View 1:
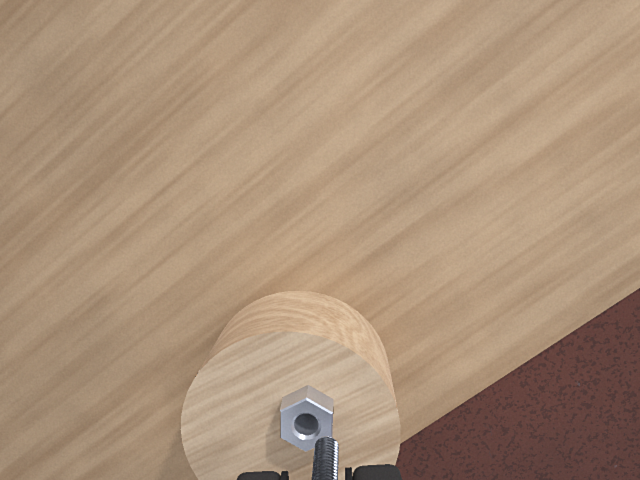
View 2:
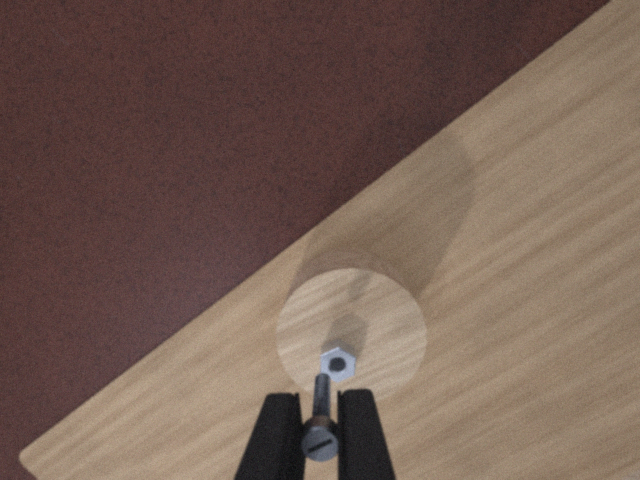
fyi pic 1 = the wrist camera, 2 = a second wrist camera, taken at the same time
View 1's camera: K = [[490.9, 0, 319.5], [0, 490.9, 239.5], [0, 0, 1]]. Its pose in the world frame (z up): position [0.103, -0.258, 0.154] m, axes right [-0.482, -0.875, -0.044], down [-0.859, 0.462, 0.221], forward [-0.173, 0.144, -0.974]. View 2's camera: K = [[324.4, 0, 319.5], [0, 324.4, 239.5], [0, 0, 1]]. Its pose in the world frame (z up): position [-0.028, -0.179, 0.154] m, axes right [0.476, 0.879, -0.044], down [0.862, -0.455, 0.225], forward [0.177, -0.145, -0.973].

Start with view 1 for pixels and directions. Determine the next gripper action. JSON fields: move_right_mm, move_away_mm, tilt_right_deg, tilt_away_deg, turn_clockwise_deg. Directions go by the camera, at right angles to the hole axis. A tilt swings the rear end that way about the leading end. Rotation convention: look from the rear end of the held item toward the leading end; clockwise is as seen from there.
{"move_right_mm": -5.6, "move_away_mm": 0.7, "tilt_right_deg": 0, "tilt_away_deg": -3, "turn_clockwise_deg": 0}
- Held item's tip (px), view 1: (326, 445)
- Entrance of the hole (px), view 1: (306, 426)
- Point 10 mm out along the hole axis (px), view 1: (303, 450)
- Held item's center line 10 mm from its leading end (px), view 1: (325, 475)
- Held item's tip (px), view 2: (322, 379)
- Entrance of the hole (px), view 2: (337, 365)
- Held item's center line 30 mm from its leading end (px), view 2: (319, 444)
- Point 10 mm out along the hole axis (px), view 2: (338, 382)
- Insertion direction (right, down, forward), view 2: [0.04, -0.22, 0.97]
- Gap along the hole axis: 8.3 mm
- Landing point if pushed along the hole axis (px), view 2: (323, 366)
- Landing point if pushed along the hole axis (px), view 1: (327, 425)
